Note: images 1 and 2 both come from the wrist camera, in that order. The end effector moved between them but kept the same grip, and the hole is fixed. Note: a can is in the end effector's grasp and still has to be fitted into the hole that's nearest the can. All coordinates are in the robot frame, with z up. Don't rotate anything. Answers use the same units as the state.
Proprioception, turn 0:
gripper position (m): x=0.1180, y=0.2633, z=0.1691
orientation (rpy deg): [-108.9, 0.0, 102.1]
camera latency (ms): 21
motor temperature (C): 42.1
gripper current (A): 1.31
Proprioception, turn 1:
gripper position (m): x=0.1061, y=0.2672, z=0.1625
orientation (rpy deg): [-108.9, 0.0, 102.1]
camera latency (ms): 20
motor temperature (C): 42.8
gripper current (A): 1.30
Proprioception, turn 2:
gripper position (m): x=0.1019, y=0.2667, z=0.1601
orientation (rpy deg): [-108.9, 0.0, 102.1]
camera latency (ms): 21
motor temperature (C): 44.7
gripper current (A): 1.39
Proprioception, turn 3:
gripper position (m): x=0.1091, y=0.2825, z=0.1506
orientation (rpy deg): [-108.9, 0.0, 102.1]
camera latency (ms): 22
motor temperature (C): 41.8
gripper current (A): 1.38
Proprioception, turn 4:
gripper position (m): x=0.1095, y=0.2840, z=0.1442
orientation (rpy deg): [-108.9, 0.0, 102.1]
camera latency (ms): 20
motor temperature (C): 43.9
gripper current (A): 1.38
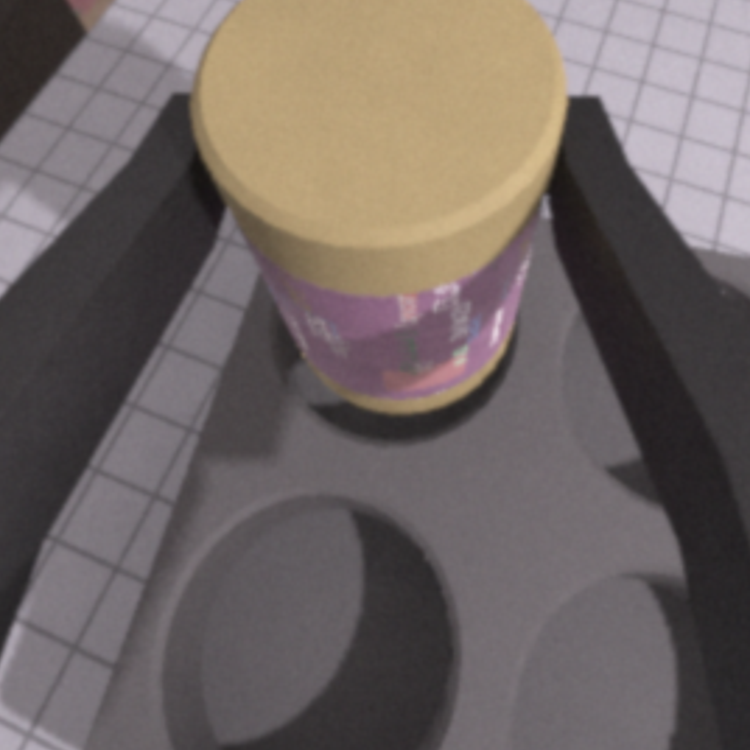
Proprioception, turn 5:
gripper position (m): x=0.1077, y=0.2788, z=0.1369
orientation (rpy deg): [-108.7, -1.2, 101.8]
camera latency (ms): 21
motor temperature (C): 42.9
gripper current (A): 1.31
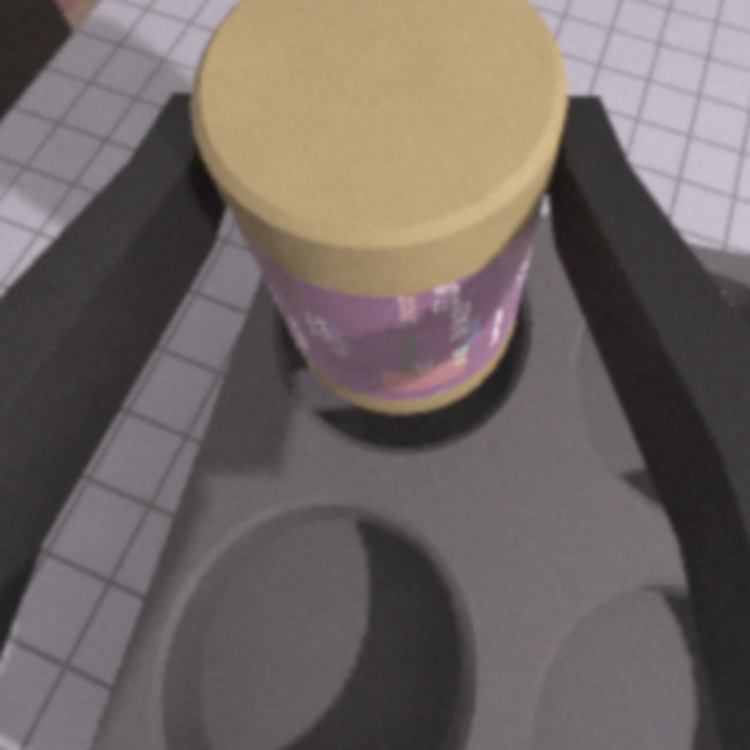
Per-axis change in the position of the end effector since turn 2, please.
x=0.0058, y=0.0121, z=-0.0232
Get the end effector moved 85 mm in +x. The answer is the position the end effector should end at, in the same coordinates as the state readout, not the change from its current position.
x=0.1927, y=0.2788, z=0.1369
